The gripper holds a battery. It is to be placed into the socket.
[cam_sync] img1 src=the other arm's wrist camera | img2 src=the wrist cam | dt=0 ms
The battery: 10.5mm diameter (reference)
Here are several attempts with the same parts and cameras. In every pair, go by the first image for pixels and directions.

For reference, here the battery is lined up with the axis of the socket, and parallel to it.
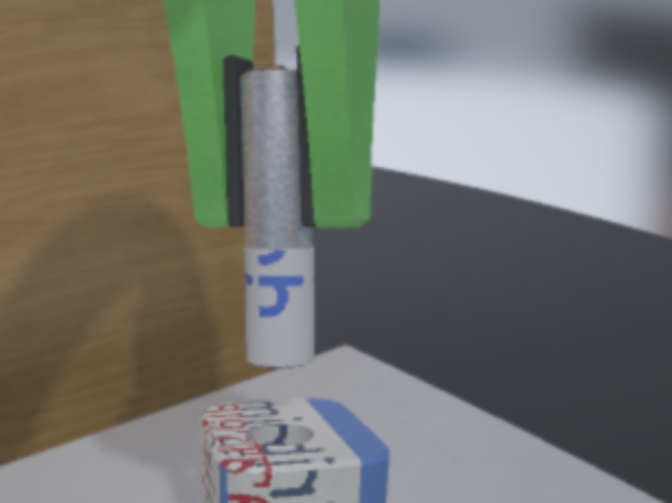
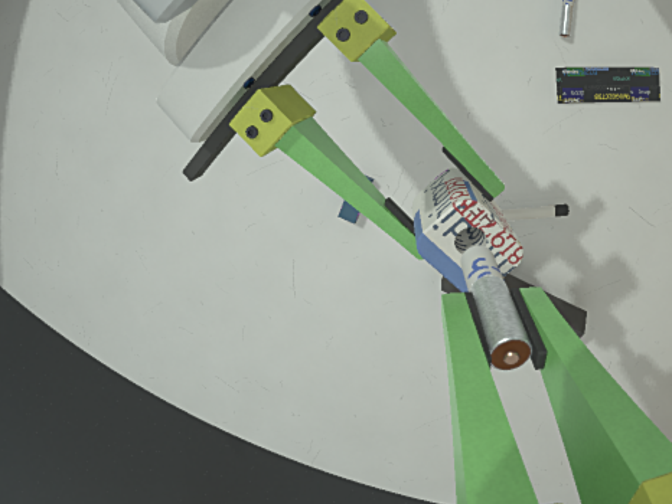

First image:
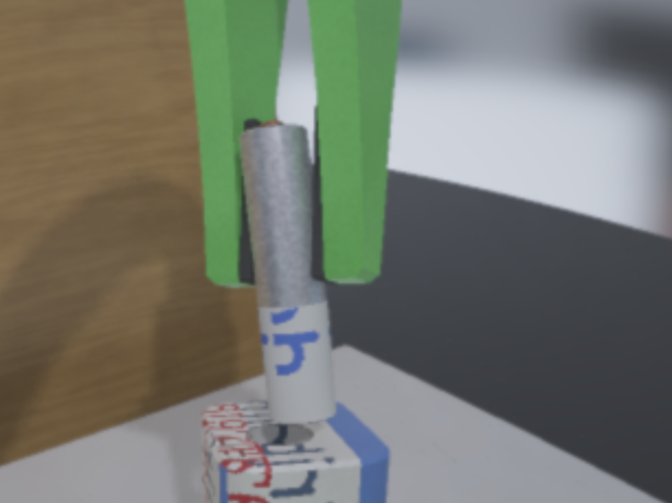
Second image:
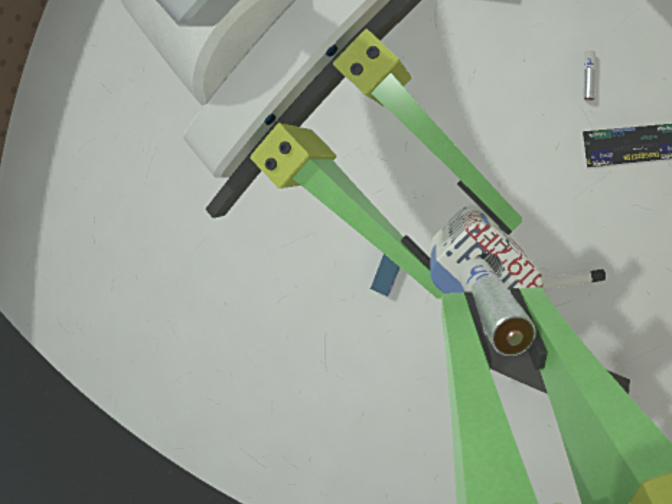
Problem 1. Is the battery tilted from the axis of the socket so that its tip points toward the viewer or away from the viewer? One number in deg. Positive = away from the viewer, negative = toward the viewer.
-3
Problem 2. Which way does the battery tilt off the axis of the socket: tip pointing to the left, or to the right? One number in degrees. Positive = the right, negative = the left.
5
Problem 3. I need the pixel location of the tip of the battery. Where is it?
[302, 416]

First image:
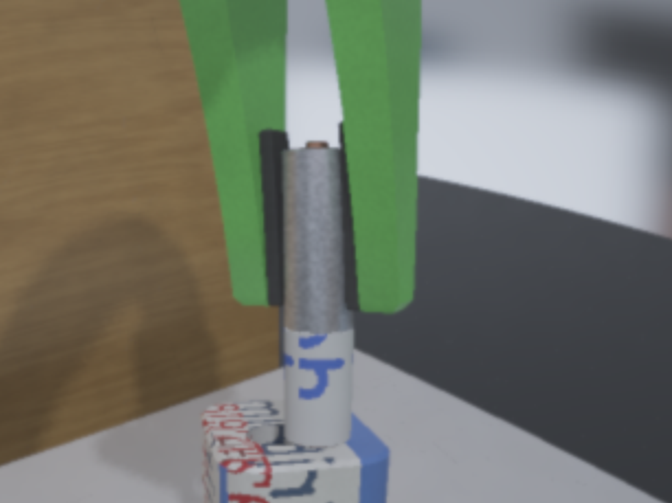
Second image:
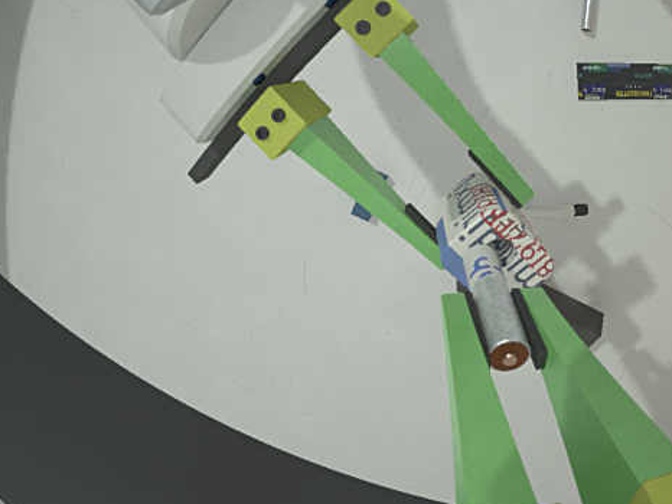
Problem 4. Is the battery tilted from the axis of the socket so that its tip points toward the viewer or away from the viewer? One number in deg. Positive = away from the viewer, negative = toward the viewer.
0
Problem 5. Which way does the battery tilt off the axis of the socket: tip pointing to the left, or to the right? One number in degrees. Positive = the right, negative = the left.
0
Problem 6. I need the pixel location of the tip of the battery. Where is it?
[317, 437]

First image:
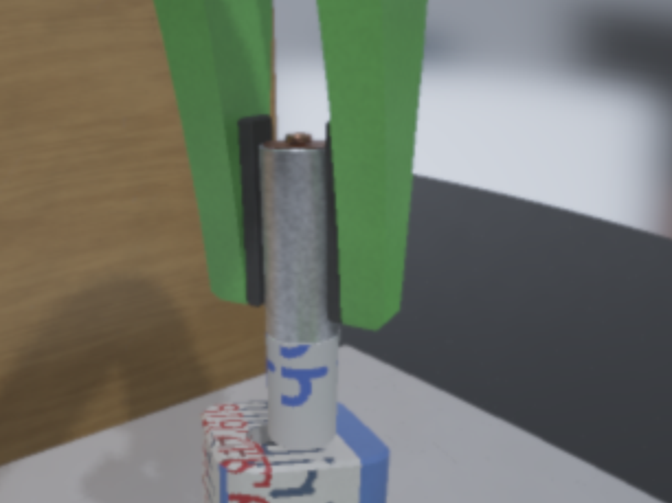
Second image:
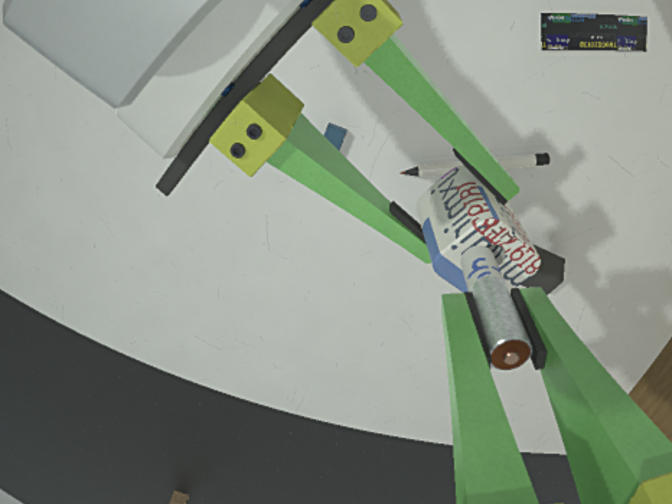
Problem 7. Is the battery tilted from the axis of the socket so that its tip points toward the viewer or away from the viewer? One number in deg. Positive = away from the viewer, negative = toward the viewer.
13
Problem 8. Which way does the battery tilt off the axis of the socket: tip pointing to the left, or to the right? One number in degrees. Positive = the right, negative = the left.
1
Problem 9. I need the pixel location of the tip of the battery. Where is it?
[302, 433]
